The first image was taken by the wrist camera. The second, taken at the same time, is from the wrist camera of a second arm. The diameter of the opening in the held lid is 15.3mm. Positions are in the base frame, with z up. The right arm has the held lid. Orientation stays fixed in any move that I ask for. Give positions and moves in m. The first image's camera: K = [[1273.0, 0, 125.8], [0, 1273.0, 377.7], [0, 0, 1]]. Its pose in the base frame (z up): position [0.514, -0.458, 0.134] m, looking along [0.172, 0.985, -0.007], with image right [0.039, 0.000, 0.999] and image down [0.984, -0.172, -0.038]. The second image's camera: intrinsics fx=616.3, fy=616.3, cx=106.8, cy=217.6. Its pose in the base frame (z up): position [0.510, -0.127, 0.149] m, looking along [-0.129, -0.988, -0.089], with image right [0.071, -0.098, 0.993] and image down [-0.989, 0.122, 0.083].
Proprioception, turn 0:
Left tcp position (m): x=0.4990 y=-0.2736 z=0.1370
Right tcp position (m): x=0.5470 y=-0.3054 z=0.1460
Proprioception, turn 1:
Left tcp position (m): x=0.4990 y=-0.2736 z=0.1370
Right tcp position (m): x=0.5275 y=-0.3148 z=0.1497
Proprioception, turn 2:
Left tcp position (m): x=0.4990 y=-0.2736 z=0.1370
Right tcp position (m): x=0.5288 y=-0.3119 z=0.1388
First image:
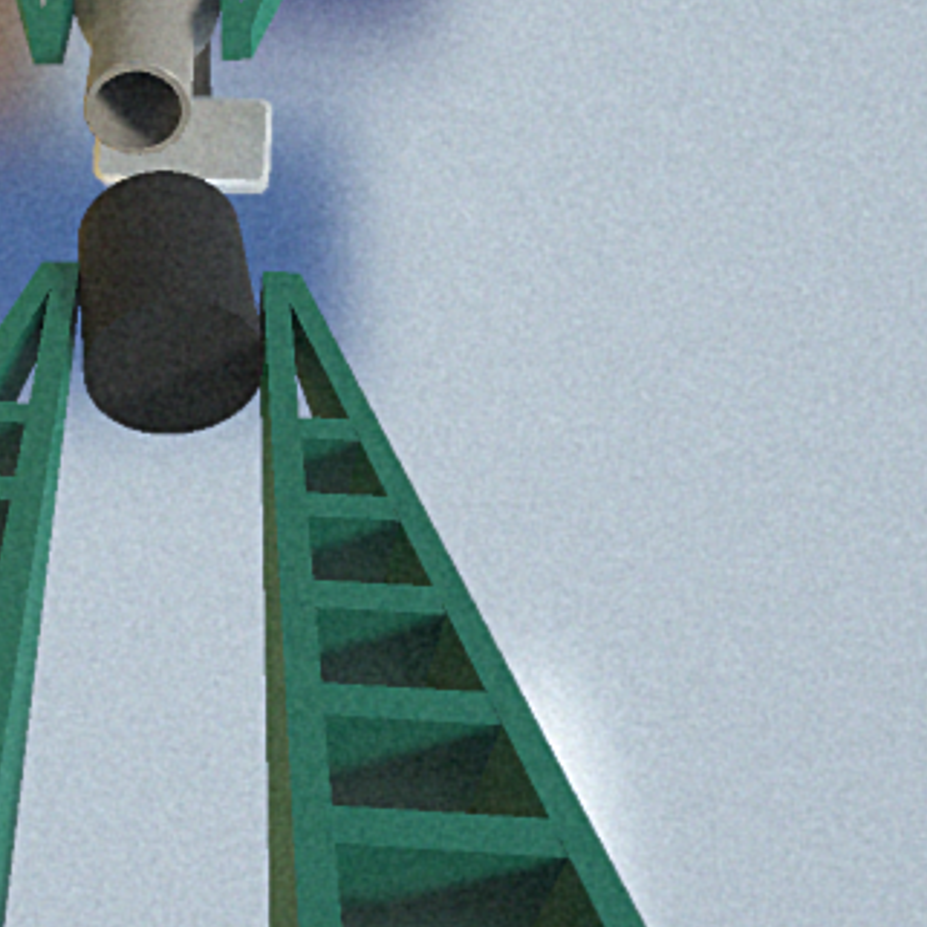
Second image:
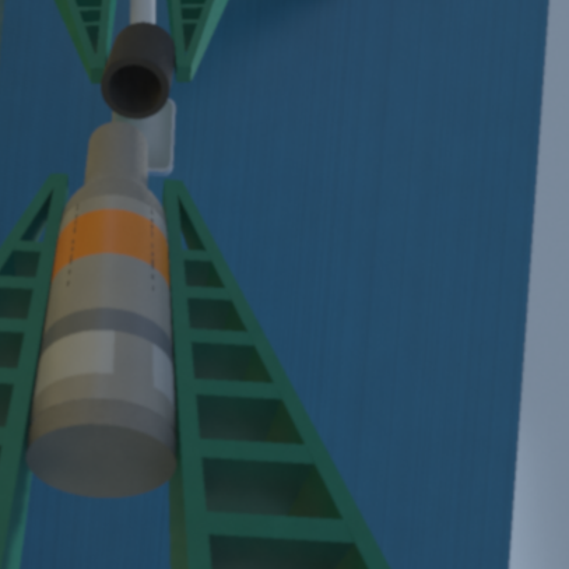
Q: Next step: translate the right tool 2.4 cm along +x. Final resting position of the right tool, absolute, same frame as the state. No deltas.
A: x=0.5528 y=-0.3119 z=0.1388

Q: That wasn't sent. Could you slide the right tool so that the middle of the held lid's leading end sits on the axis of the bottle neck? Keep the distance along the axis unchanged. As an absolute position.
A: x=0.5274 y=-0.3124 z=0.1349

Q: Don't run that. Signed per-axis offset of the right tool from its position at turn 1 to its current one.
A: x=0.0013 y=0.0029 z=-0.0109
